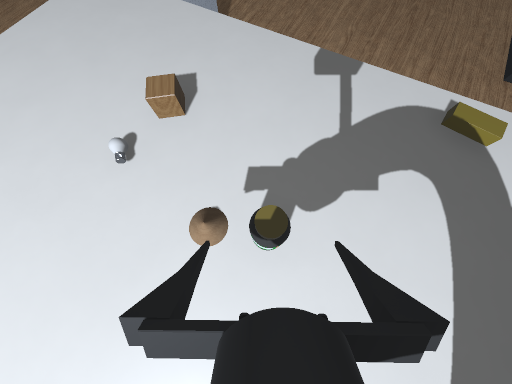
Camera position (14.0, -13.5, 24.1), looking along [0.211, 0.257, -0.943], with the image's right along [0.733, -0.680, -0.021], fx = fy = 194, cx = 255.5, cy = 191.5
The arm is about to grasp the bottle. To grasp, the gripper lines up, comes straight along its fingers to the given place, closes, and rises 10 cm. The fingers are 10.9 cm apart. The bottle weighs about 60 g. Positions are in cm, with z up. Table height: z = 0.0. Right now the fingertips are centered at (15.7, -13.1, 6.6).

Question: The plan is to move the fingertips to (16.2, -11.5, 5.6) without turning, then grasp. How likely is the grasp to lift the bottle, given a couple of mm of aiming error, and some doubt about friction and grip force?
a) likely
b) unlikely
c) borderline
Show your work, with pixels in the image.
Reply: Open fingertips: (205, 227) and (320, 227)
Their height above the table: 5.6 cm
Way in: clear.
The fingers overlap it by 2.2 cm from their tips.
Width at the pads: 3.9 cm
Once gripped, the pads press on it about 15° from head-on.
Weight: about 60 g
Center of mass: (269, 229)
The pads can hold that.
Answer: a
